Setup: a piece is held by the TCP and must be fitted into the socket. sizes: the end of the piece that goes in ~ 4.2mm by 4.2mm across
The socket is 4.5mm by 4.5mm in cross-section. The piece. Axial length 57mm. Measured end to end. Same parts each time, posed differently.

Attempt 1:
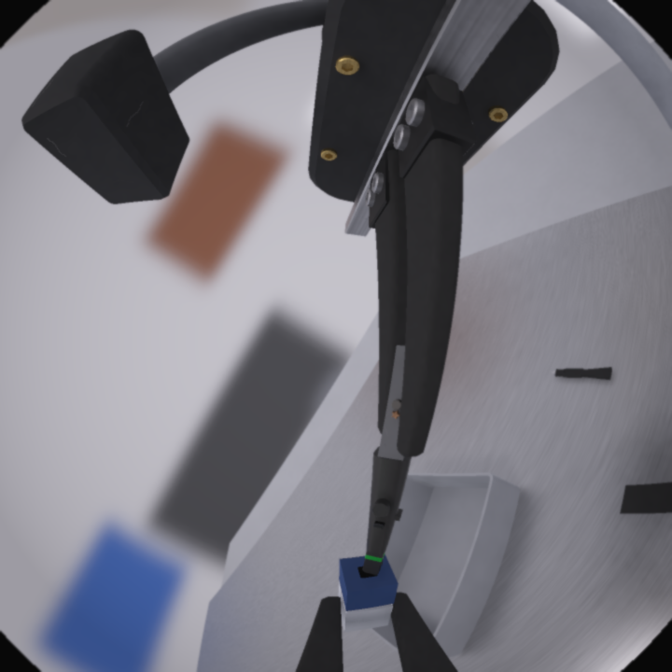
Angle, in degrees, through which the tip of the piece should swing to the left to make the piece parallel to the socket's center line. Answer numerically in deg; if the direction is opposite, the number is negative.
-4

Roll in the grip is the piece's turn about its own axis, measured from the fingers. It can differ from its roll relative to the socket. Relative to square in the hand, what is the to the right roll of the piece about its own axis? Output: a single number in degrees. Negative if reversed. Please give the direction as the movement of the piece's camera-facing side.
-30

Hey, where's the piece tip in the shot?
(371, 569)

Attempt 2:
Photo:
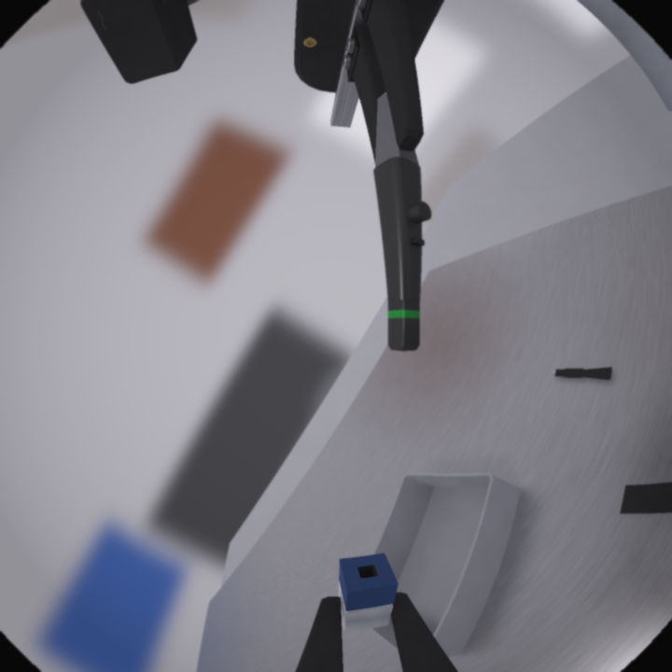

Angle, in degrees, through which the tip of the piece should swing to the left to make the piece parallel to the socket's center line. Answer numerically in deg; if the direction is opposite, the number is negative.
-1

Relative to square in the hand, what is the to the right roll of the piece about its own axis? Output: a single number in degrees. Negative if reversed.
23

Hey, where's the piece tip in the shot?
(403, 350)

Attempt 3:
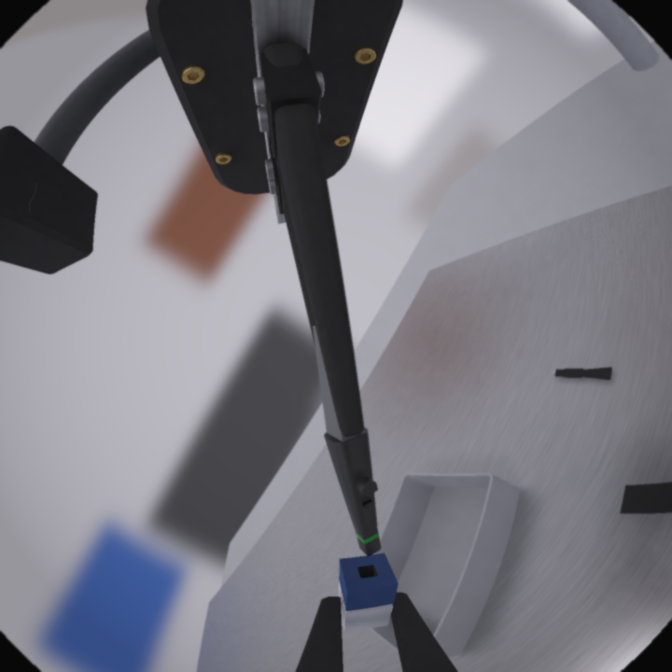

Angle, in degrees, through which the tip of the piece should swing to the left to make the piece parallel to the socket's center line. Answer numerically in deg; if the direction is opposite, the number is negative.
11

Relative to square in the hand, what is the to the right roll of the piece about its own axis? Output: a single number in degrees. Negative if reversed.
18

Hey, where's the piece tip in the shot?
(370, 550)

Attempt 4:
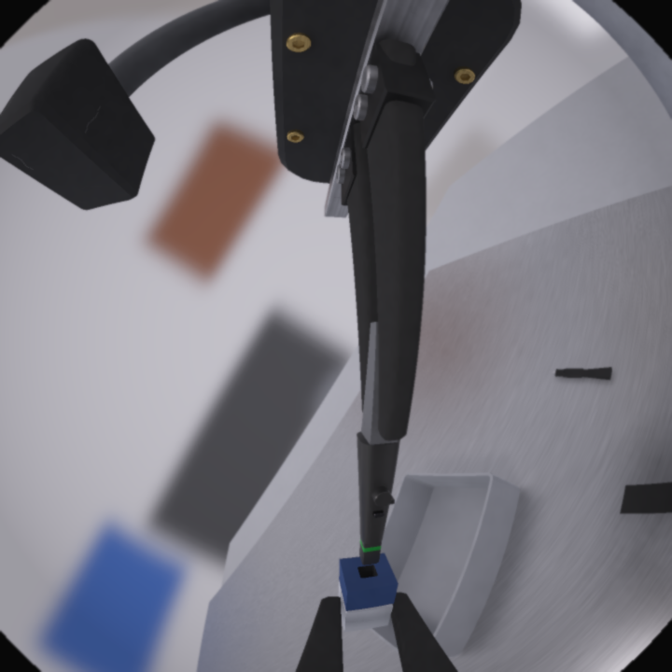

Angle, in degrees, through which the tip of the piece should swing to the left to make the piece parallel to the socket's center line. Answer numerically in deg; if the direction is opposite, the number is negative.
0

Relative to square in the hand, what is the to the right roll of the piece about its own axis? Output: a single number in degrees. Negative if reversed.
0

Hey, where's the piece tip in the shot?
(368, 560)

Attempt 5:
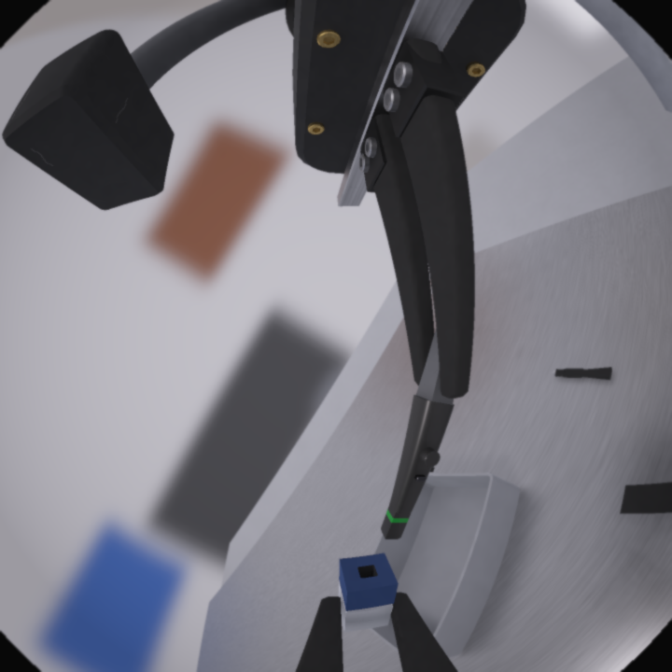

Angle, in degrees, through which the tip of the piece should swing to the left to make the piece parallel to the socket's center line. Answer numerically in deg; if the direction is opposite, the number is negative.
-12

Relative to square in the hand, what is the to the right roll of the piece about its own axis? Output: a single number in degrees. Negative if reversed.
0

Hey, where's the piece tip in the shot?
(389, 535)

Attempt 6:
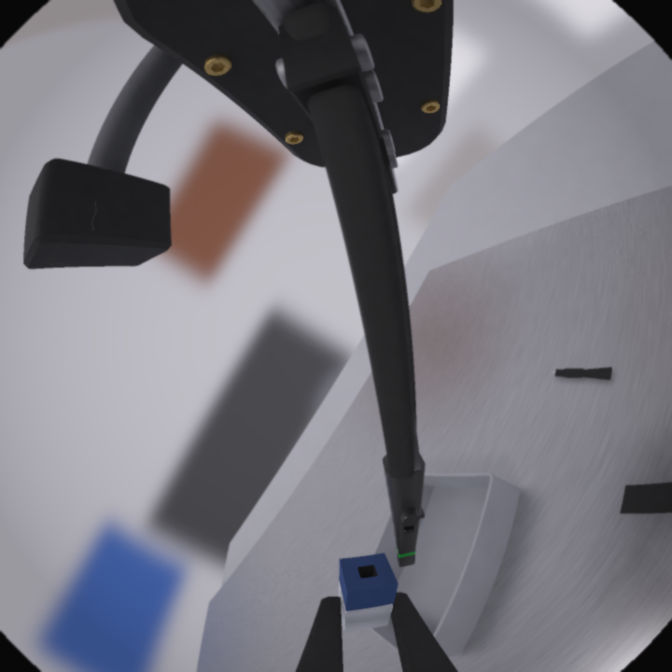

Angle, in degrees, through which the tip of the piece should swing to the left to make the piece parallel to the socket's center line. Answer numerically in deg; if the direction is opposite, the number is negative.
7

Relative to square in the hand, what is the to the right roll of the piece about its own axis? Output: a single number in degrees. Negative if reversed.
17

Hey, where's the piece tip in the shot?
(405, 561)
